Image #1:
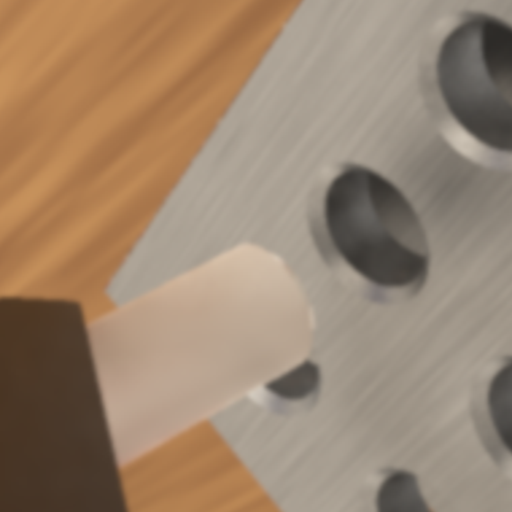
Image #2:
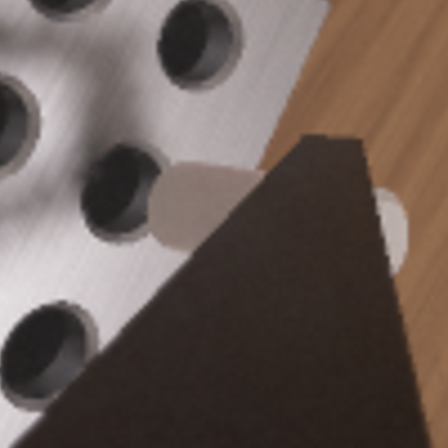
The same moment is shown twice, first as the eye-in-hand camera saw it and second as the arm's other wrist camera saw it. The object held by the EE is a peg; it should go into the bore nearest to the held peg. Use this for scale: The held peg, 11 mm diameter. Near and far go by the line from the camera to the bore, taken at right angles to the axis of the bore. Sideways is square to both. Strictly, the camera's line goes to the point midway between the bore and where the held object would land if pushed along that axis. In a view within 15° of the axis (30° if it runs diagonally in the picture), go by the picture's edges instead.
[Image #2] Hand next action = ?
Tilt the peg's back end 7° toward the bottom of the picture and 7° toward the viewer, pivoting on its tip. Move the peg 0.8 mm toward the bottom of the picture. Then guide it straight in.
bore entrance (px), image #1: (366, 234)
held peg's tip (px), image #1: (280, 298)
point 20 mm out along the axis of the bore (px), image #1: (215, 336)
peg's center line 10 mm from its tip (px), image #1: (188, 348)
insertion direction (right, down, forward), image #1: [0.68, -0.32, 0.66]
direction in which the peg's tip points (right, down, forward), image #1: [0.78, -0.31, 0.54]
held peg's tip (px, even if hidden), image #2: (175, 203)
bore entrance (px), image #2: (129, 192)
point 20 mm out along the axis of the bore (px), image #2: (210, 225)
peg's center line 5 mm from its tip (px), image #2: (201, 208)
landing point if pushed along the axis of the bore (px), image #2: (130, 186)
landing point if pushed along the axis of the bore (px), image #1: (364, 241)
